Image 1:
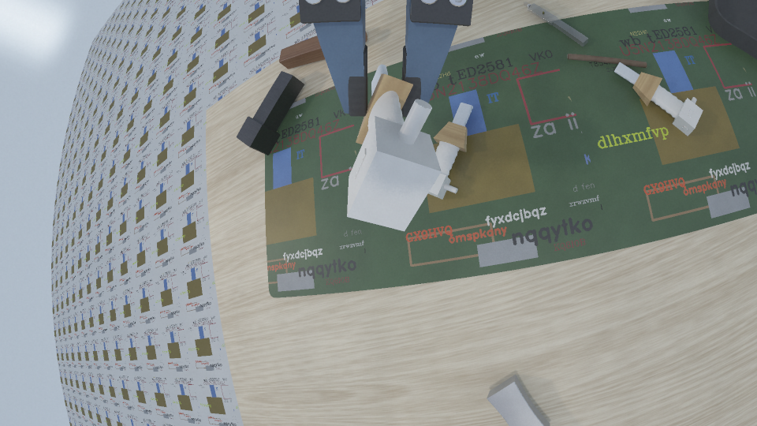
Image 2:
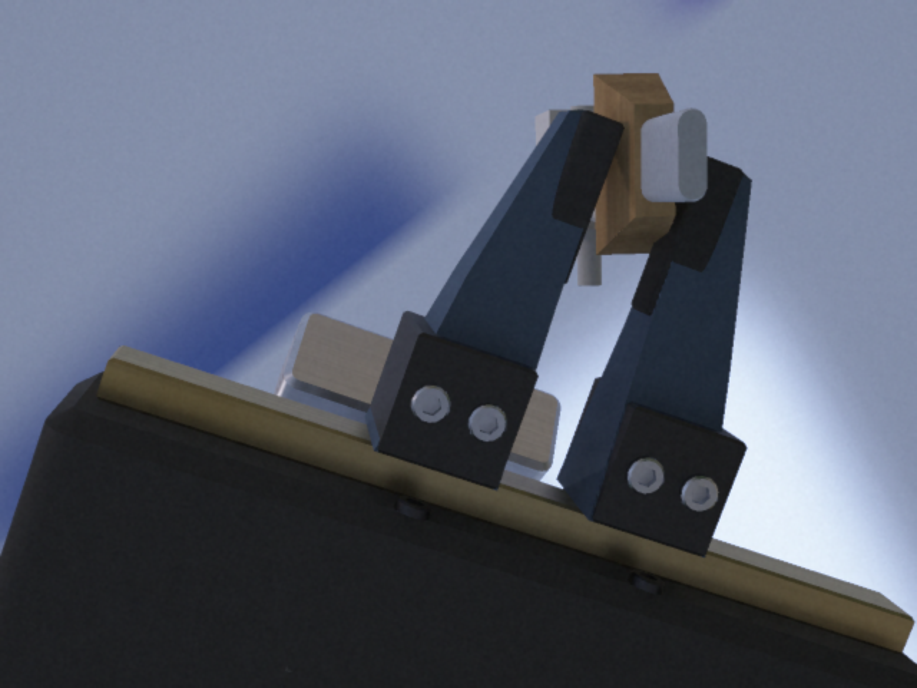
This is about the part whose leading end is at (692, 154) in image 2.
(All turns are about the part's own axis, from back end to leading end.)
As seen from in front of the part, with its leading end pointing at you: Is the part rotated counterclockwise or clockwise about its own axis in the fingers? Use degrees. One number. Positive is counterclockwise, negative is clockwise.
21

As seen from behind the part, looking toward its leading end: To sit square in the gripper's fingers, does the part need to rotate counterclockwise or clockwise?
counterclockwise

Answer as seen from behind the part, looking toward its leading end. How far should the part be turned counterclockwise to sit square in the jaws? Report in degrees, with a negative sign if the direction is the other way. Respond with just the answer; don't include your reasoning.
21
